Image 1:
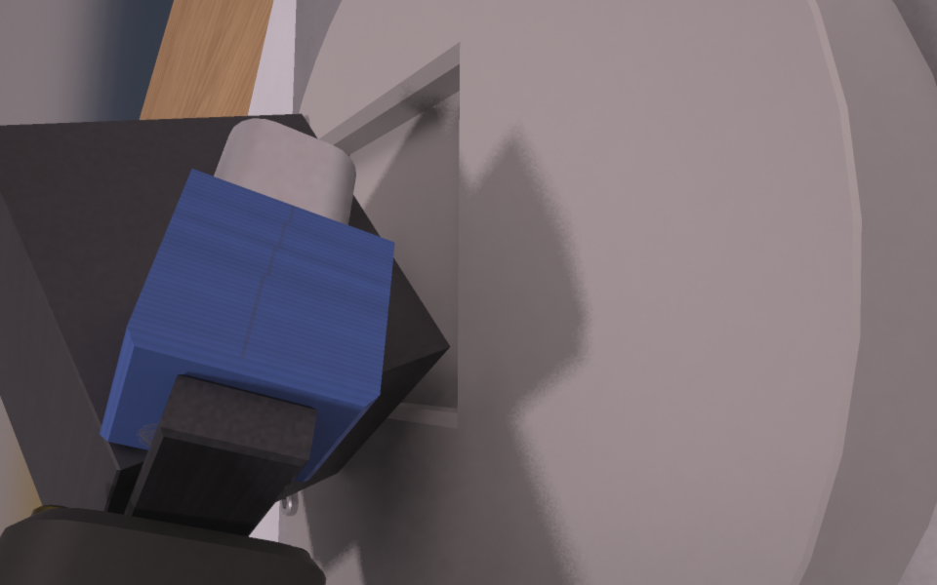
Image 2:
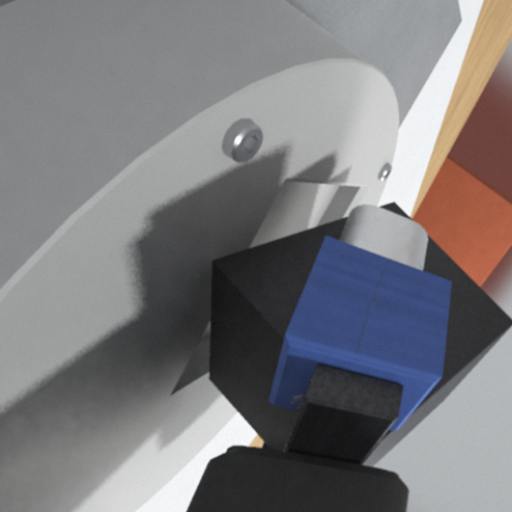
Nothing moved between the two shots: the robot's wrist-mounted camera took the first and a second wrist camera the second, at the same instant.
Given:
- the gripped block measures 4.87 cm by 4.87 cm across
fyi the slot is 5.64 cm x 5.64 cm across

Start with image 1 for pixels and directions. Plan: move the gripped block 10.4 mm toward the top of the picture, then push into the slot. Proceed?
Not yet. Tilt the gripped block's tail end 15° toward the top of the picture and 10° further from the camera, pivoting on its leading end. Turn it 30° clockwise, as seen from its tail end. Then make that move, and guide it straight in.
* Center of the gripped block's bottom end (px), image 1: (322, 306)
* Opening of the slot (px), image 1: (370, 254)
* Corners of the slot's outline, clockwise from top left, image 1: (316, 148), (452, 58), (450, 414), (309, 397)
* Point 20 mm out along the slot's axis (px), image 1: (265, 243)
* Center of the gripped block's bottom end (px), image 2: (302, 288)
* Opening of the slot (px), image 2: (288, 271)
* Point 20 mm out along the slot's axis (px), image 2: (348, 308)
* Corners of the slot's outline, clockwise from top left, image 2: (286, 186), (365, 190), (289, 319), (179, 386)
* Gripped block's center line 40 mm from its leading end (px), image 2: (402, 395)
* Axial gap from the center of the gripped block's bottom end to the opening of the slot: 8.4 mm
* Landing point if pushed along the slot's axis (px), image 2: (274, 270)
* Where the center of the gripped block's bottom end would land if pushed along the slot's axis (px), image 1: (363, 308)

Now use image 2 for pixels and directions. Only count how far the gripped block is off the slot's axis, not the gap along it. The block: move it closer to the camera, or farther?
Farther

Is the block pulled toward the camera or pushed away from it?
pulled
